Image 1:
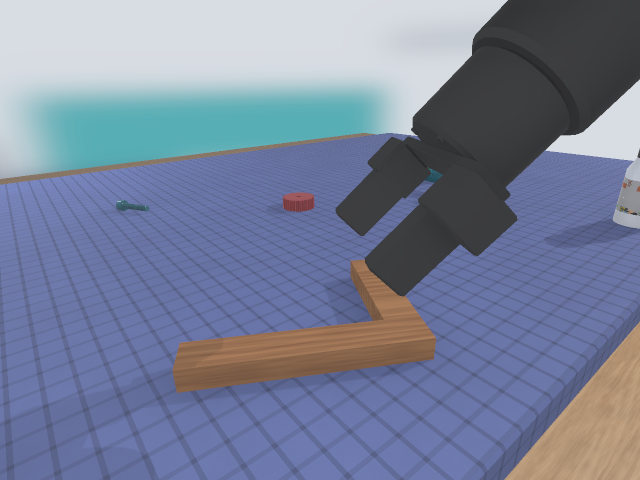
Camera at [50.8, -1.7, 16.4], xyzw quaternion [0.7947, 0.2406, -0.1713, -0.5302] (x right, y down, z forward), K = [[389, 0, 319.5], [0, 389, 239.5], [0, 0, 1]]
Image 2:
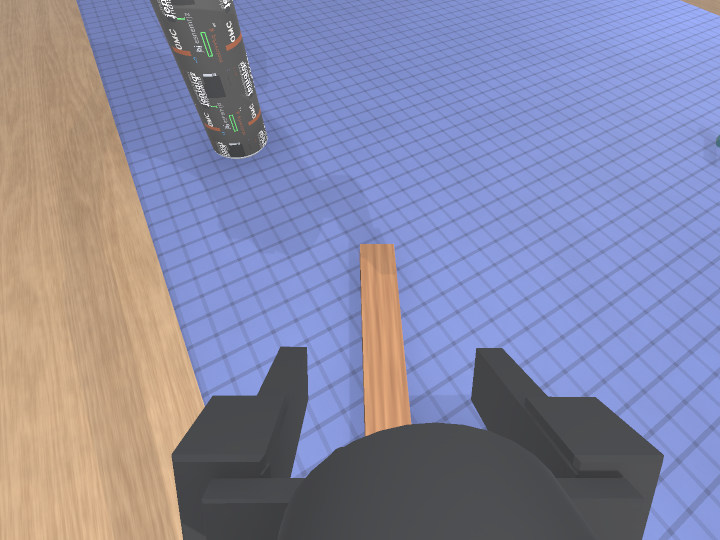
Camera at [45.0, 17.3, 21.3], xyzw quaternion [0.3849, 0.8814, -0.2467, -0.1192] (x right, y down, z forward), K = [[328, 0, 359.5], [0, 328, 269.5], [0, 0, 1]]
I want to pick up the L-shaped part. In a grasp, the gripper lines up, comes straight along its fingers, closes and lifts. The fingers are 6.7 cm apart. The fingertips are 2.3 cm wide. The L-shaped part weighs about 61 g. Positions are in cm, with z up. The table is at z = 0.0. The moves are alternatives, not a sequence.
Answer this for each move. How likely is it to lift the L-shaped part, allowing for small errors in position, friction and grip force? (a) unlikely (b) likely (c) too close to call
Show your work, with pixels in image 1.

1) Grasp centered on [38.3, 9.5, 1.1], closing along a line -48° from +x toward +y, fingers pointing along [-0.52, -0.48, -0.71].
Open fingertips: [252, 350] and [249, 442]
Their height above the table: 1.1 cm
Way in: a finger hits the L-shaped part at [284, 331].
Answer: a

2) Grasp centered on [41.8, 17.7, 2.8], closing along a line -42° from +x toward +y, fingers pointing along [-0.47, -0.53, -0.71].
Open fingertips: [361, 286] and [401, 342]
Their height above the table: 2.8 cm
Way in: clear.
Between the pads: nothing. They close 0.6 cm to the side of it.
Answer: a

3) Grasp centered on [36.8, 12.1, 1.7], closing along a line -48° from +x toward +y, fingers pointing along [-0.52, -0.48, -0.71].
Open fingertips: [261, 314] and [262, 384]
Their height above the table: 1.7 cm
Way in: clear.
The fingers overlap it by 1.0 cm from their tips.
Width at the pads: 2.5 cm
Once gripped, the pads press on it head-on.
Weight: about 61 g
Center of mass: [339, 326]
The pads can hold that.
Answer: b

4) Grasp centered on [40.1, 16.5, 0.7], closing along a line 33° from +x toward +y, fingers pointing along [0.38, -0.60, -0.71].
Open fingertips: [294, 340] and [397, 341]
Their height above the table: 0.7 cm
Way in: a finger hits the L-shaped part at [395, 310].
Answer: a

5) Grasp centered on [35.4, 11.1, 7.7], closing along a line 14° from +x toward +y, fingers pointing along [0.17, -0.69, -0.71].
Open fingertips: [171, 248] and [276, 264]
Their height above the table: 7.7 cm
Way in: clear.
Between the pads: nothing. They close 13.0 cm to the side of it.
Answer: a
